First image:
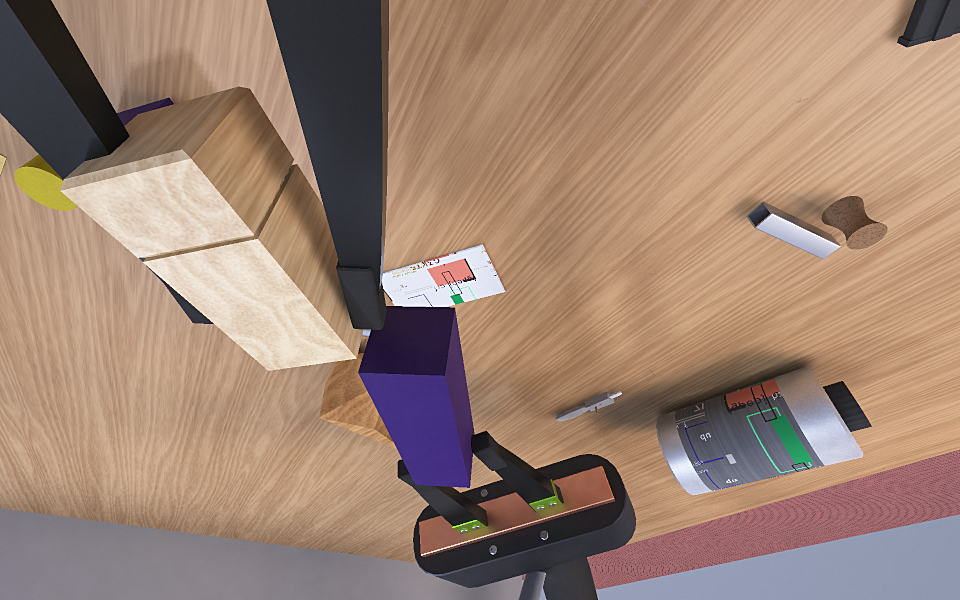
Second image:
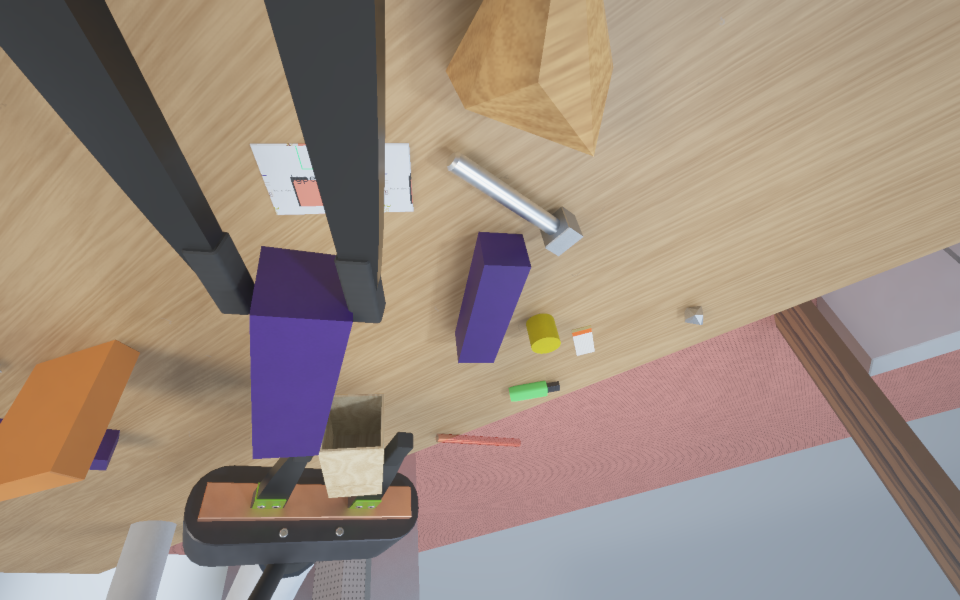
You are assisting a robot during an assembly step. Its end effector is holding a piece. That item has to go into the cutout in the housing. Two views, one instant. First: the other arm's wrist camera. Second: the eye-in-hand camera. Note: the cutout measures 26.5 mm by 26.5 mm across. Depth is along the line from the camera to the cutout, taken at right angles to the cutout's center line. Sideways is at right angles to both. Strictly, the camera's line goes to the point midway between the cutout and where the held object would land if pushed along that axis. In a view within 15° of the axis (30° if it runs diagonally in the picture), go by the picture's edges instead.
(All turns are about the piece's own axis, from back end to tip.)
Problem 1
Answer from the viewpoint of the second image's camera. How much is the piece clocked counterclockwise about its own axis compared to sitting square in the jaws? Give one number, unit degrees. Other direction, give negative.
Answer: 14

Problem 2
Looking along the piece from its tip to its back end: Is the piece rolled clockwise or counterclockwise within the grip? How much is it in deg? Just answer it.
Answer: 14° clockwise

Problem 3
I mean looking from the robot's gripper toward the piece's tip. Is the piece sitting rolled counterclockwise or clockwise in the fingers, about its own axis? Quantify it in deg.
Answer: 14° counterclockwise

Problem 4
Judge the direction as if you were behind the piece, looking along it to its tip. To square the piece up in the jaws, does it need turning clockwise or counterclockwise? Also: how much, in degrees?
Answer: 14° clockwise
